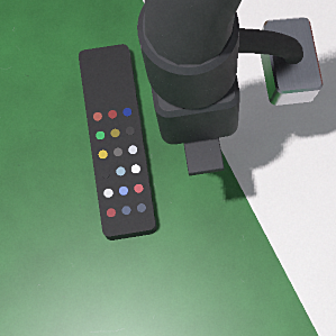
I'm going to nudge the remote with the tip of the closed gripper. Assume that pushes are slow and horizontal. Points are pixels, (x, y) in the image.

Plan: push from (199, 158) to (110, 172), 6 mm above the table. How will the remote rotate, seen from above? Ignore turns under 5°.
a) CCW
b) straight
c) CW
c
